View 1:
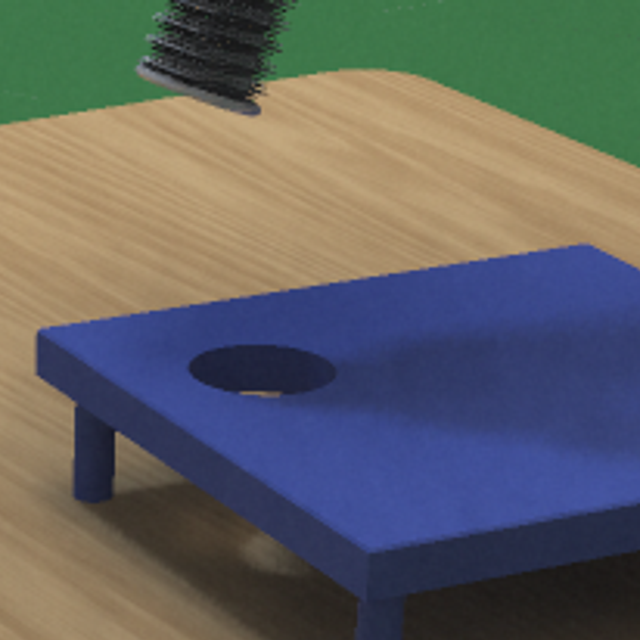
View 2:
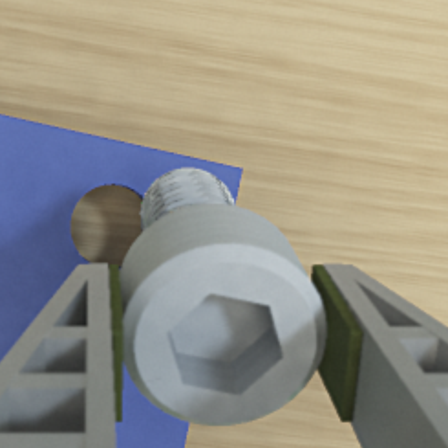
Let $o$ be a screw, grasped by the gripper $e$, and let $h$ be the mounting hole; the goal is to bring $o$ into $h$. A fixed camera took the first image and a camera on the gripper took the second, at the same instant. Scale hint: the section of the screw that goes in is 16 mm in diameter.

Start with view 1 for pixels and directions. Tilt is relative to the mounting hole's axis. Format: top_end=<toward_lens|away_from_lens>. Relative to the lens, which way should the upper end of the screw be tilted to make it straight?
top_end=toward_lens
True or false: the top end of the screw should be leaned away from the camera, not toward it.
False
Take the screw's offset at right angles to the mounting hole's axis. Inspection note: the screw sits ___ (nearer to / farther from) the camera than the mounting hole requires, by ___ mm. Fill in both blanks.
Farther from, 4.9 mm
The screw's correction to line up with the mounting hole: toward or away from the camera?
Toward
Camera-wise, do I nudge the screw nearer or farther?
nearer
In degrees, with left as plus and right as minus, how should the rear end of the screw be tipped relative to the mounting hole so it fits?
+17°
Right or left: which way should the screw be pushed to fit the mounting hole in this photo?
It should be pushed to the right.
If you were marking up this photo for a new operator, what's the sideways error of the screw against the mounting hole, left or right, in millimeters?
Left, 9.2 mm
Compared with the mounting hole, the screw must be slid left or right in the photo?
Right
